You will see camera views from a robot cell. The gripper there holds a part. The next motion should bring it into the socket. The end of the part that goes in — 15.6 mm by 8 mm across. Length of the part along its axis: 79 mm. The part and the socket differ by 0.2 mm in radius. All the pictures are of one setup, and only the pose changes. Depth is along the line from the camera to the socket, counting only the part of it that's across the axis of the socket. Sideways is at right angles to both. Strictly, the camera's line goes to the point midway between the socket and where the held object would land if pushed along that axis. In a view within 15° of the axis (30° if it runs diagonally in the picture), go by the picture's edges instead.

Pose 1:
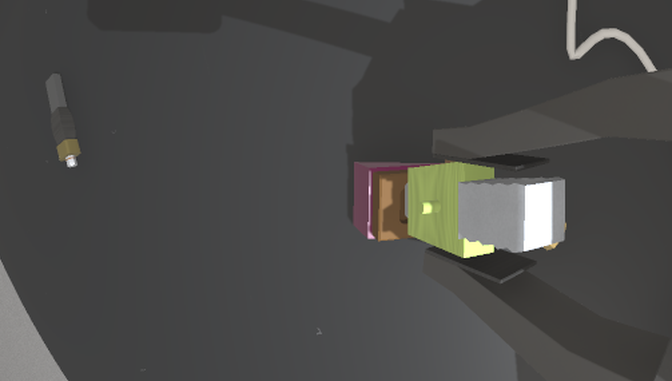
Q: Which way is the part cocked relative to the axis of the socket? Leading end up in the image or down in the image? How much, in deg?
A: Down, 9°
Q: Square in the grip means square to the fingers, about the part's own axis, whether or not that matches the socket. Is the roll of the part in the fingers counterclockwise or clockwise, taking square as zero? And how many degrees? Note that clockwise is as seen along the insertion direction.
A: Clockwise, 1°
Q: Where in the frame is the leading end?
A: [412, 199]

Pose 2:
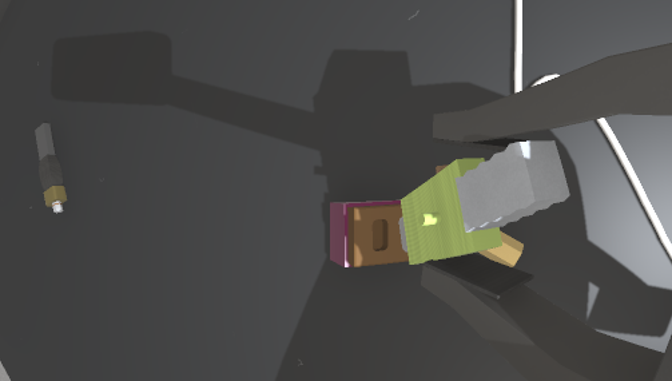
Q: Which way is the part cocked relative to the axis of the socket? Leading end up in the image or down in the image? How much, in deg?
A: Down, 17°
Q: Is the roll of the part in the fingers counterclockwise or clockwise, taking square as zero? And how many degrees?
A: Clockwise, 3°
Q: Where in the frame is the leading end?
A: [408, 234]

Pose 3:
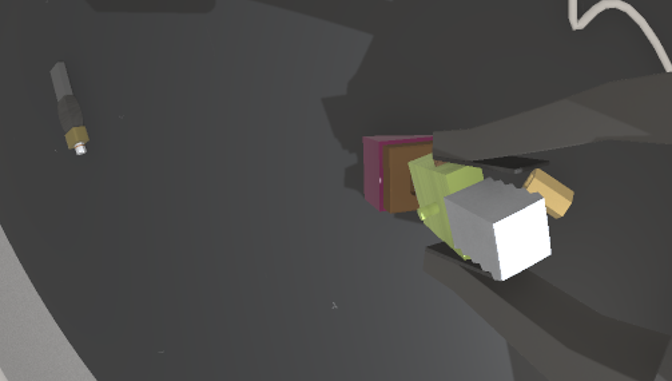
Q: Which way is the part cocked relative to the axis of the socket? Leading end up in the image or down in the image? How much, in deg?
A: Down, 1°
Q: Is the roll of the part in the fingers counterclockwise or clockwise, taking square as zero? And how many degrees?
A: Counterclockwise, 18°
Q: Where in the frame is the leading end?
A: [422, 185]

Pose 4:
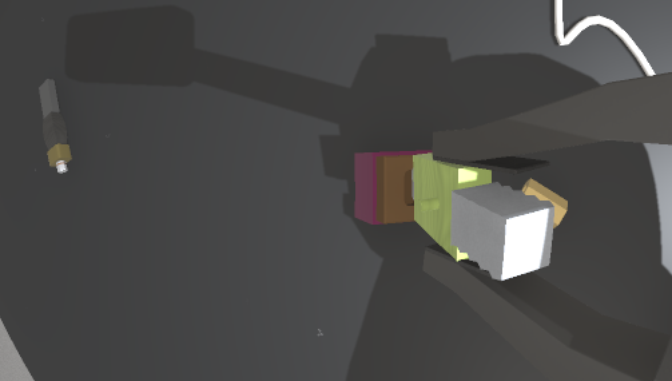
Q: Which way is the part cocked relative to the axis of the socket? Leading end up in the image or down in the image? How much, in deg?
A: Up, 9°
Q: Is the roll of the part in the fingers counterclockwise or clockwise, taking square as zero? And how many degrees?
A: Counterclockwise, 5°
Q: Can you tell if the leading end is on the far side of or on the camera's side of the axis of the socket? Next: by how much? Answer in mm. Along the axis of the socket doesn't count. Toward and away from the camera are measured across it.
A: Far side, 0.7 mm
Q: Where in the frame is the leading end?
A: [419, 182]

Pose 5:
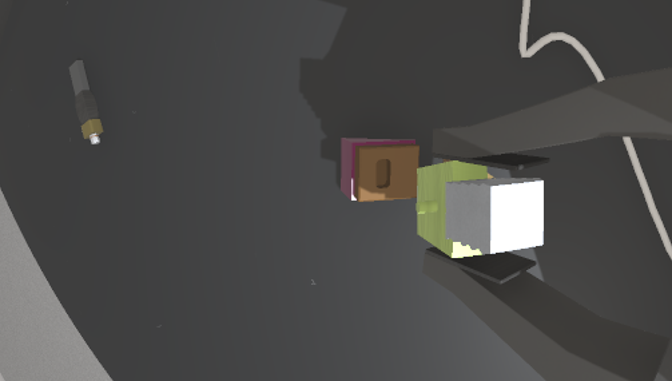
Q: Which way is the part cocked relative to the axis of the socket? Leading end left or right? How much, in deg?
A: Right, 5°
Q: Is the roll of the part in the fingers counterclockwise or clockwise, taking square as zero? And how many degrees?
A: Counterclockwise, 1°
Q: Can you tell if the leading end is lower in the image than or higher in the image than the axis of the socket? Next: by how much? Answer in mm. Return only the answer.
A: Lower, 2.3 mm
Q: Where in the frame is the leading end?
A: [424, 199]

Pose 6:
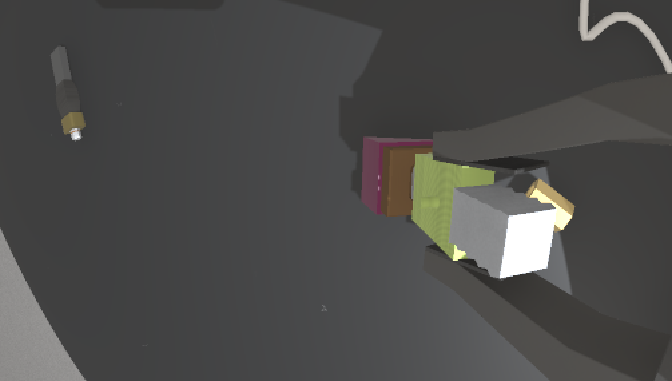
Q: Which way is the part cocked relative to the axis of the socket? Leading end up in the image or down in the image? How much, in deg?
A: 0°
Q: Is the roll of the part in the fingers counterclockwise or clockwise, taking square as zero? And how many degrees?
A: 0°
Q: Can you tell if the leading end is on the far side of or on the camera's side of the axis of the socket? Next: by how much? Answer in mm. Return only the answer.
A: 0.0 mm
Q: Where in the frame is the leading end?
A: [419, 182]

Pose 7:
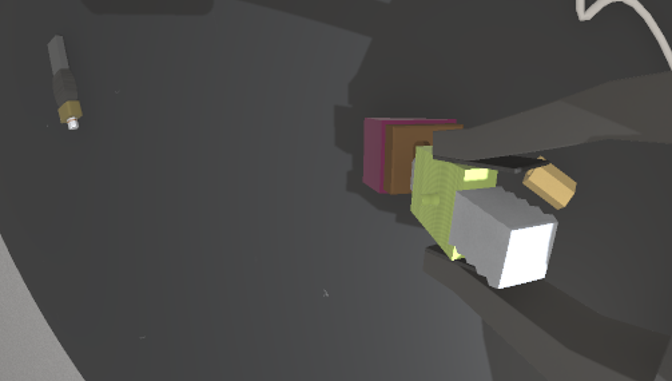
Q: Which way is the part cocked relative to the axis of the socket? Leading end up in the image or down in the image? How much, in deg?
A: Up, 5°
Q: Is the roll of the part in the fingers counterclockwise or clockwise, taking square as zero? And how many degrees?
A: 0°
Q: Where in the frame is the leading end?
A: [419, 173]

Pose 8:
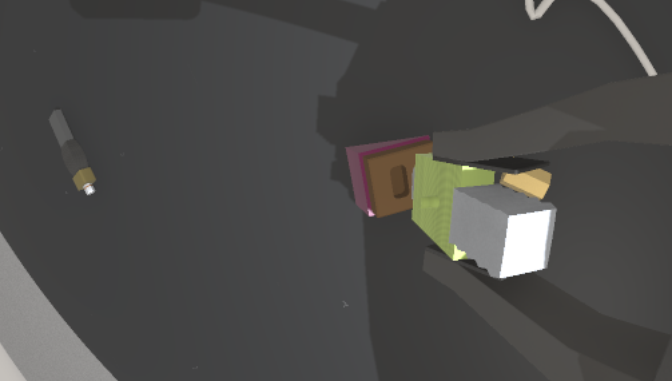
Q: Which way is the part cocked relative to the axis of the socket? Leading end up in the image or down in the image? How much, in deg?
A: 0°
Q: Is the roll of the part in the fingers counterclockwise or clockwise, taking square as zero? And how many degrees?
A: 0°
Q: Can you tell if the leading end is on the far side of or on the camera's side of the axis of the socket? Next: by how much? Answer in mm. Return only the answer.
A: Far side, 0.1 mm
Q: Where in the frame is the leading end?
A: [419, 182]
